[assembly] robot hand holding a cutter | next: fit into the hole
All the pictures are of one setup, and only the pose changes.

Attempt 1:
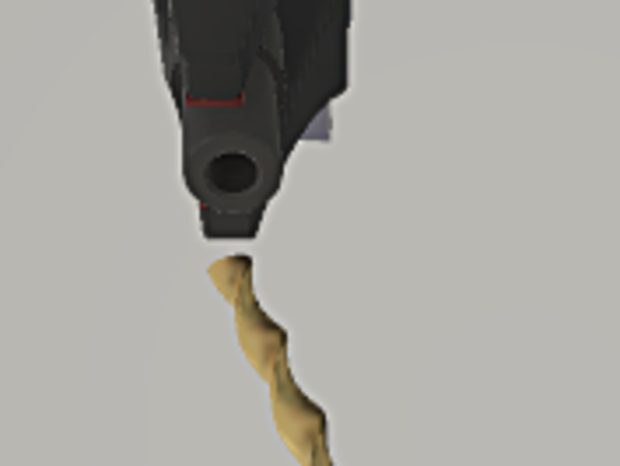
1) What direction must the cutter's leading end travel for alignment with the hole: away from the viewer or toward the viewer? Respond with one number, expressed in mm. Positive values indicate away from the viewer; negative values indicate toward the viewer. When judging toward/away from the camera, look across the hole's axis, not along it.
-6
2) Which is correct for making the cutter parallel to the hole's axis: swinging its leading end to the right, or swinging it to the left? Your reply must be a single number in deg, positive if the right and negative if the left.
14
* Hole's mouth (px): (233, 175)
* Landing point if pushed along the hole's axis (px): (227, 213)
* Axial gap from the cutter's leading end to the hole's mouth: 10 mm

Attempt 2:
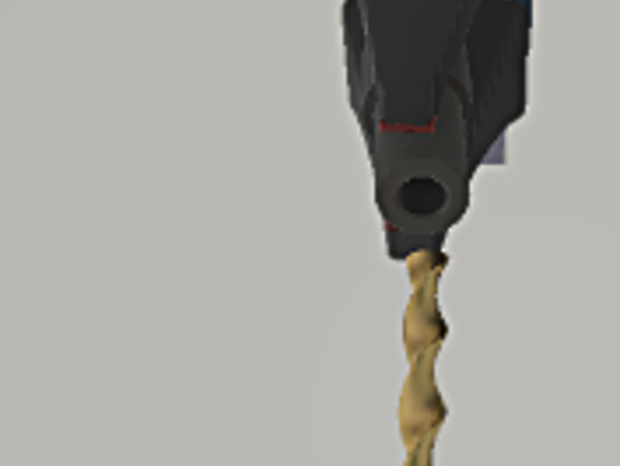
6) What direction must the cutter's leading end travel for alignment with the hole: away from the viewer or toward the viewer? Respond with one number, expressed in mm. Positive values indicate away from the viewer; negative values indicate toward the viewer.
-3
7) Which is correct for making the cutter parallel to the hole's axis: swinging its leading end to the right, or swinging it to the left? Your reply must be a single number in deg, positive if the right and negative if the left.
-3
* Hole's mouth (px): (422, 199)
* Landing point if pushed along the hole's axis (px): (425, 218)
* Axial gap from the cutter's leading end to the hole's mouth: 8 mm

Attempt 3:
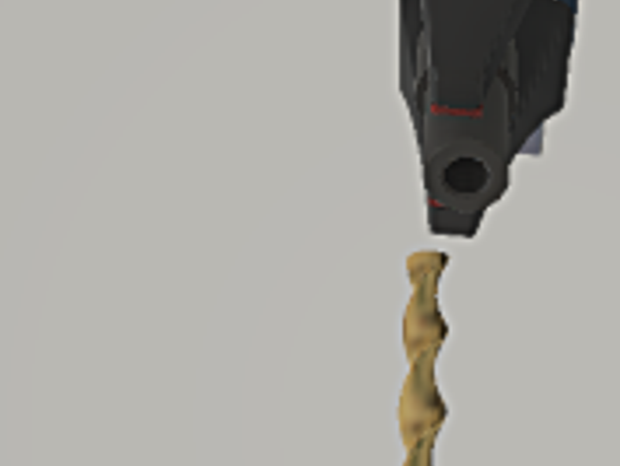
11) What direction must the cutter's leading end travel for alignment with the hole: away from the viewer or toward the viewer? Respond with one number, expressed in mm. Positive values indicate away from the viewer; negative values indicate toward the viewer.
3
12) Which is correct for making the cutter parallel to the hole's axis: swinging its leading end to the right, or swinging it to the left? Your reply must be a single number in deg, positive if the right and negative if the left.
0
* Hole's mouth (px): (466, 177)
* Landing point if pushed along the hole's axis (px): (431, 156)
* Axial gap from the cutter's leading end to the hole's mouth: 22 mm

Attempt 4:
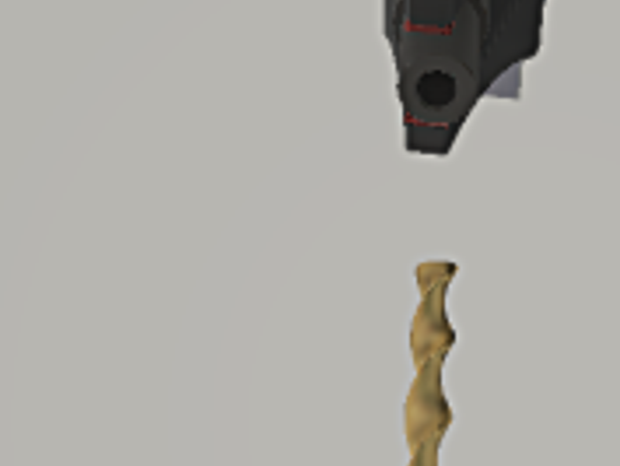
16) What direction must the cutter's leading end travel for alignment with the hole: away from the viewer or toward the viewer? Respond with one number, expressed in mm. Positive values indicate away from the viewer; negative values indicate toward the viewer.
1
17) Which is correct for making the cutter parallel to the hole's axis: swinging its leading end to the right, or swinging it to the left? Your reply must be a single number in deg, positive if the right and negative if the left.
-1
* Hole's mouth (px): (437, 90)
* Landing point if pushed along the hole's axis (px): (444, 85)
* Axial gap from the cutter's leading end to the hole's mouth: 43 mm

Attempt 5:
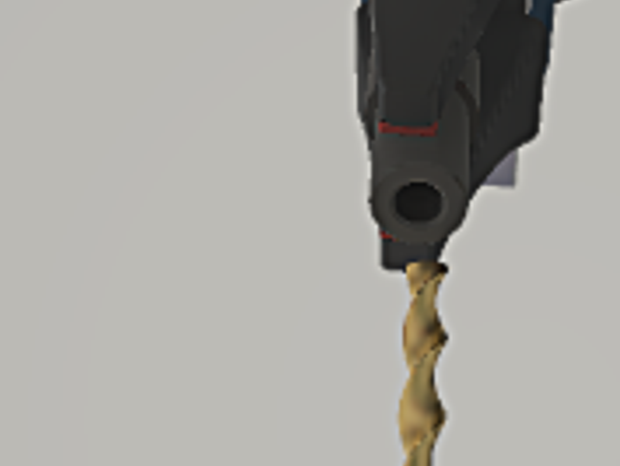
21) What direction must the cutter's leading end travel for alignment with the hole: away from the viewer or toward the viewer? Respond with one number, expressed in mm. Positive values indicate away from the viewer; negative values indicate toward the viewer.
-9
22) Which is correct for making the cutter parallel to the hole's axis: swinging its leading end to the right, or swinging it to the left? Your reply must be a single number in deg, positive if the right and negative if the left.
0
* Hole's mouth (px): (418, 205)
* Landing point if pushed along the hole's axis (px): (427, 268)
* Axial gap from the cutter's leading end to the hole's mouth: 0 mm

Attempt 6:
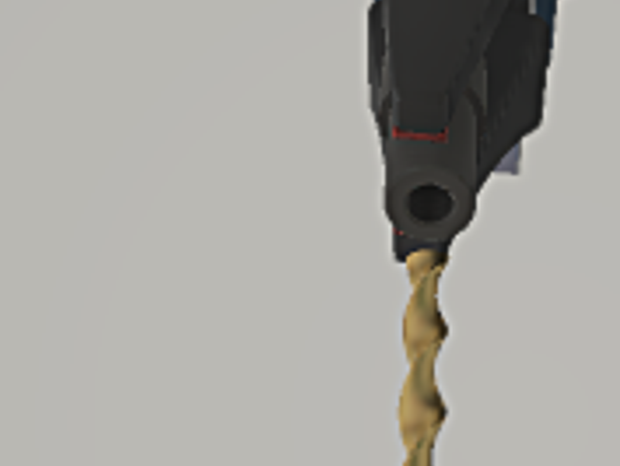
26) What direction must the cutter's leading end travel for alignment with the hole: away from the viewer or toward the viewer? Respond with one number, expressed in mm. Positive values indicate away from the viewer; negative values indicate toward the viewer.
0
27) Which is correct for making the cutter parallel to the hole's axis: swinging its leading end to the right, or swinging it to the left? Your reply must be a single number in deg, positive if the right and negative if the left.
0
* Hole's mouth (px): (429, 206)
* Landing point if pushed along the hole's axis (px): (429, 206)
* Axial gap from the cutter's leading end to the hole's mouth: 11 mm

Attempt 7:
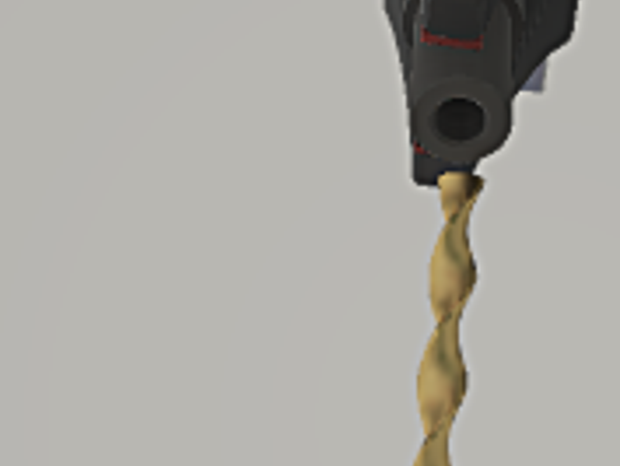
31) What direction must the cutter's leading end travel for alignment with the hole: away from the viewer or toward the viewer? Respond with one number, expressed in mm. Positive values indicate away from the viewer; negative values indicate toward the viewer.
-5
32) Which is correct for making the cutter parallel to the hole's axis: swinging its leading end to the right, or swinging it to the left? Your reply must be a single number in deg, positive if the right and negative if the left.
-3
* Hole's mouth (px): (460, 122)
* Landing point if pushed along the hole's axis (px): (462, 157)
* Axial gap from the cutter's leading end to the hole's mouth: 4 mm

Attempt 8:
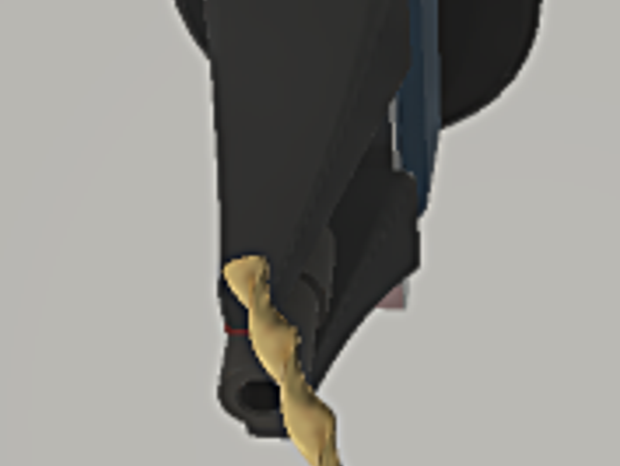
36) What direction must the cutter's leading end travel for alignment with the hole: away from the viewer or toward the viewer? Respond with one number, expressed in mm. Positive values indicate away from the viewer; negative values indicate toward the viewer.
24
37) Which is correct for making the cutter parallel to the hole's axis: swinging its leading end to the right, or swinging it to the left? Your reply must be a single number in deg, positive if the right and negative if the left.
21
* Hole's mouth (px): (262, 398)
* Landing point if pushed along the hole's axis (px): (247, 253)
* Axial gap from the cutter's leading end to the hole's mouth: 2 mm
